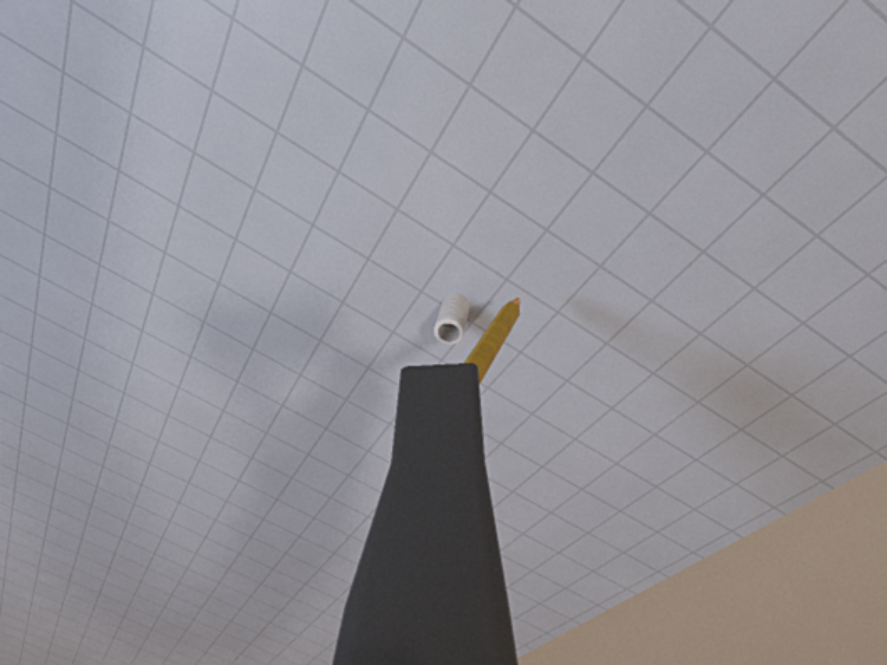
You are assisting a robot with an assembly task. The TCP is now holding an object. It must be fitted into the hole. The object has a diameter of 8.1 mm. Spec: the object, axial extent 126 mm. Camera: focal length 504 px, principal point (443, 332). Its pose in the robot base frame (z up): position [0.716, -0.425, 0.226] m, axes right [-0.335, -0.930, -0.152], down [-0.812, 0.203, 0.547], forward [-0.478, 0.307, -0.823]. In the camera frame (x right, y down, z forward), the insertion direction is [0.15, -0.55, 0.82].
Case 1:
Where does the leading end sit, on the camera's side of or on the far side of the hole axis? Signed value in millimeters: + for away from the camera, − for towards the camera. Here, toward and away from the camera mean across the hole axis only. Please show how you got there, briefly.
Leading end at (519, 296), hole at (448, 332)
Gap along the axis ≈ 0.3 mm
Pushed straight in, it lands at (519, 296)
Its miss has a component of 47.2 px towards the camera
Scale that way ≈ 1.84 px/mm
Offset = 47.2 / 1.84 = 25.7 mm
Answer: -25.7
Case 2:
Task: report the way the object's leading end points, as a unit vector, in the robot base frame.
[-0.22, -0.12, -0.97]
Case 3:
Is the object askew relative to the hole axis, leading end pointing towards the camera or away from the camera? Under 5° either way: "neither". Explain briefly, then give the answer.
Leading end at (519, 296)
50 mm back along its center line: (492, 340)
If it were straight, that would be at (516, 363)
The difference has a component of 16.3 px towards the camera
At about 2.24 px/mm, that's 16.3 / 2.24 = 7.3 mm
Its back end leans asin(7.3 / 50) = 8° that way, so its leading end points away from the camera
Answer: Away
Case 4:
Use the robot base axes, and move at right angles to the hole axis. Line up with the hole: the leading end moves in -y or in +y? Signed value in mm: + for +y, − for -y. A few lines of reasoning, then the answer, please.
Move right ≈ -29.6 mm, along [-0.43, -0.90, 0.00]
Move away from the camera ≈ 25.7 mm, along [-0.90, 0.43, 0.00]
y: -29.6 × -0.9 + 25.7 × 0.43 = 37.7 mm
Answer: 37.7
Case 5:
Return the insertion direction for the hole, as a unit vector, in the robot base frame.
[0.00, 0.00, -1.00]
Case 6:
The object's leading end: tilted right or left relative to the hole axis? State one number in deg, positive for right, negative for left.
12
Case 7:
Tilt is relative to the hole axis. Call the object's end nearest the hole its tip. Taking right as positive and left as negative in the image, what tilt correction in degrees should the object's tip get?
-12°
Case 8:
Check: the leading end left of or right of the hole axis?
Right
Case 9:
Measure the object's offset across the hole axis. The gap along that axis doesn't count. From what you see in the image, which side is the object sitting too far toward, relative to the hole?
The right
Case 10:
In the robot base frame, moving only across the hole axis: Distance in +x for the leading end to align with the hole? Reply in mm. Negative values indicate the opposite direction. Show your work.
Move right ≈ -29.6 mm, along [-0.43, -0.90, 0.00]
Move away from the camera ≈ 25.7 mm, along [-0.90, 0.43, 0.00]
x: -29.6 × -0.43 + 25.7 × -0.9 = -10.4 mm
Answer: -10.4
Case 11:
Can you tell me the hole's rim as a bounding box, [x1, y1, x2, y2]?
[437, 323, 459, 341]
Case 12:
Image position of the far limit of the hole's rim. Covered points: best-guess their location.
(447, 341)
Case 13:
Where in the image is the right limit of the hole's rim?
(459, 334)
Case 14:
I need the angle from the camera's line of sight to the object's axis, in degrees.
22
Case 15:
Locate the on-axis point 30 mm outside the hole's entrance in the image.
(438, 370)
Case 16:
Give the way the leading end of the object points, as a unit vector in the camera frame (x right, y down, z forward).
[0.33, -0.38, 0.87]
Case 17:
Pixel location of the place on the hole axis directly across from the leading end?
(448, 332)
